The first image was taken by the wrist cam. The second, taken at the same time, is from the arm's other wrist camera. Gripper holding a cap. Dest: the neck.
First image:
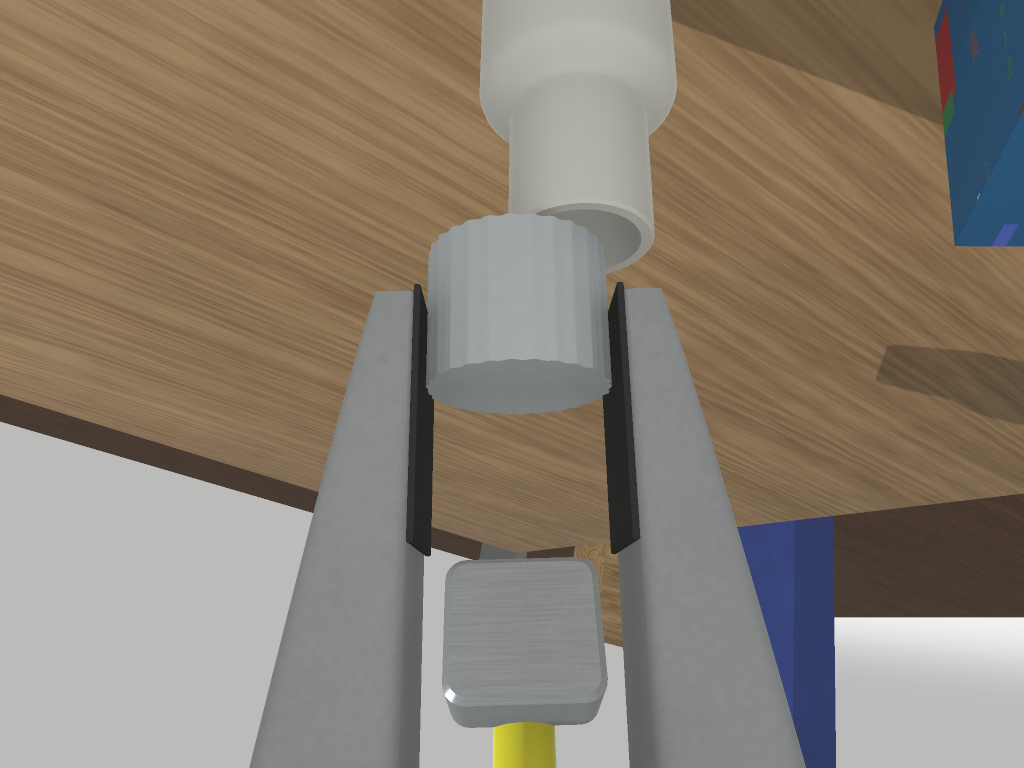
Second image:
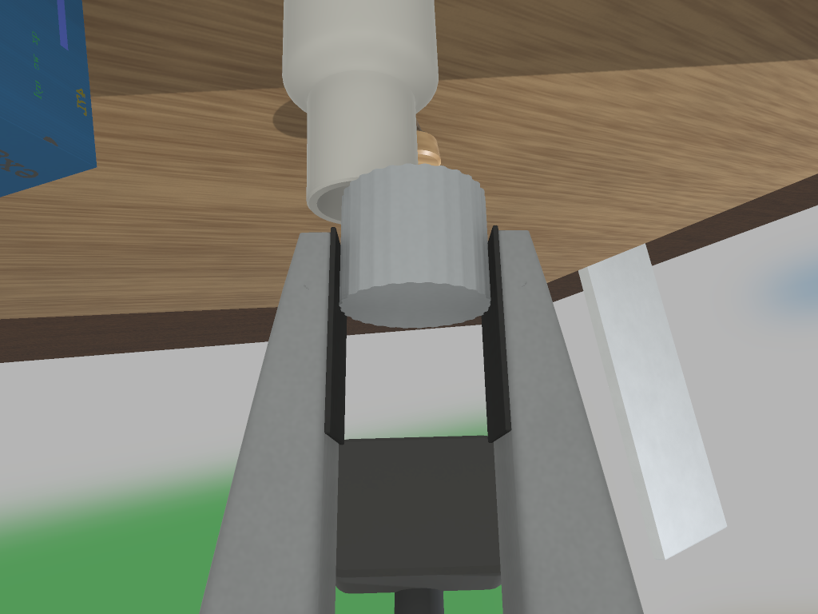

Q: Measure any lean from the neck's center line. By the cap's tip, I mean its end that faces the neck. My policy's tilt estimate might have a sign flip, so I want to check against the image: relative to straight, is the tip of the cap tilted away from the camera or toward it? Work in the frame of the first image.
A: The tip is tilted toward the camera.
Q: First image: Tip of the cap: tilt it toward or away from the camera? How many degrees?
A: Away, 3°
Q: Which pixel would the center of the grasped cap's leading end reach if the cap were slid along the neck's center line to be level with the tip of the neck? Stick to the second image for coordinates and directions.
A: (413, 196)
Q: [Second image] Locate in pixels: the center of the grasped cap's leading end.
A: (413, 201)
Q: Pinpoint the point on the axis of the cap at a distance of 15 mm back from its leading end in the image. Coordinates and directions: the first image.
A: (518, 372)
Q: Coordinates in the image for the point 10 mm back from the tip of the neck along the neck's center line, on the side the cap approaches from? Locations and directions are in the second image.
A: (364, 265)
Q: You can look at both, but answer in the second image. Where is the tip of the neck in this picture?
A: (363, 205)
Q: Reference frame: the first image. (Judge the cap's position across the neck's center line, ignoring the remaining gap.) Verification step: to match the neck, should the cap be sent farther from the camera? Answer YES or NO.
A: NO
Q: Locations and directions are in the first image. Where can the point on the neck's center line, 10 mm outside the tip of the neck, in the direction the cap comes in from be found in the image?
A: (582, 317)
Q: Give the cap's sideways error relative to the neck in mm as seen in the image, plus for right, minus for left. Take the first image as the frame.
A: -7.9 mm
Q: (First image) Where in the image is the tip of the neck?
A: (580, 243)
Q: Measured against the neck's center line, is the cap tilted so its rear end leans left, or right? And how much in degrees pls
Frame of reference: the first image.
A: right, 1°
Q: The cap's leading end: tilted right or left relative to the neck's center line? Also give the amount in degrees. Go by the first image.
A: left, 1°
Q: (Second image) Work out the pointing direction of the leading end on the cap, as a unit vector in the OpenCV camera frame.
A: [-0.01, -0.95, 0.32]
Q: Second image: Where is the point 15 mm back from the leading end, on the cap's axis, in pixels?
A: (415, 294)
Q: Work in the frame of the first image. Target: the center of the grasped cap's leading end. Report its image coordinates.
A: (516, 258)
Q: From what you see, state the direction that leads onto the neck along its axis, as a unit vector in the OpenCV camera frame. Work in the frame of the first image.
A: [0.01, -0.93, 0.36]
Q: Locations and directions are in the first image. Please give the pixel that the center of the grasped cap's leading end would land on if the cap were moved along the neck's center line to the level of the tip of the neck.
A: (516, 253)
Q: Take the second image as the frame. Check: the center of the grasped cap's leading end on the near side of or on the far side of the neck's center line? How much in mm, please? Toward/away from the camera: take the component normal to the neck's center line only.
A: near side, 2.7 mm
